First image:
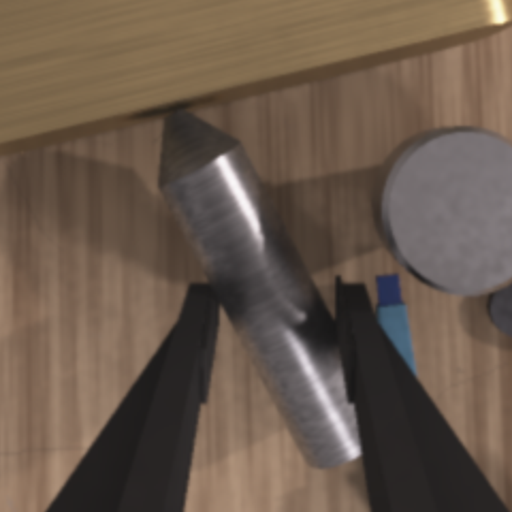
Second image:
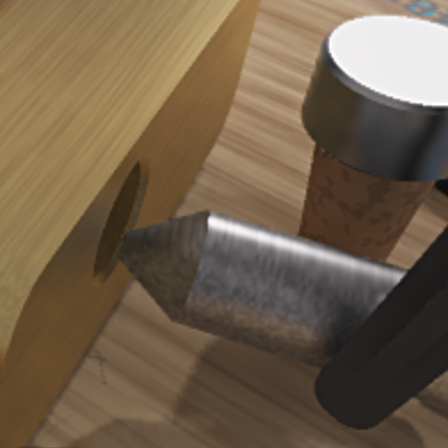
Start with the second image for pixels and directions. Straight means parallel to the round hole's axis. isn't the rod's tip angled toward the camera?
yes

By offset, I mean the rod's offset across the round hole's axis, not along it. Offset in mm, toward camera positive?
-2 mm

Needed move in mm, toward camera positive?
2 mm

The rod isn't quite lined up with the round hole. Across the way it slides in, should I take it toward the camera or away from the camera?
toward

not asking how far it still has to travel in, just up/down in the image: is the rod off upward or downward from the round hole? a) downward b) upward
a

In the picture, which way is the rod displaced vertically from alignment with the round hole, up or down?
Down

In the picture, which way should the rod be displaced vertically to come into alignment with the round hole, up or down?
Up

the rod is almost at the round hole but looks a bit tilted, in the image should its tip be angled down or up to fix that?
its tip should be angled up.
